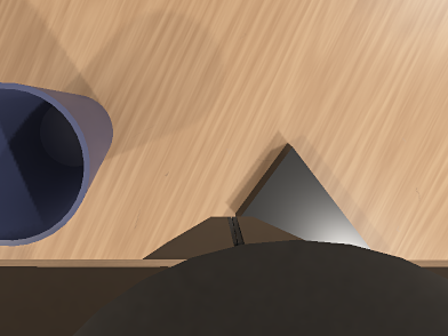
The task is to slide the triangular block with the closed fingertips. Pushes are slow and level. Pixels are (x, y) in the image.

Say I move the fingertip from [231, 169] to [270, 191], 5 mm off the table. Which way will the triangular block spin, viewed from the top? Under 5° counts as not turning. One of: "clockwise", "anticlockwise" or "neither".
neither
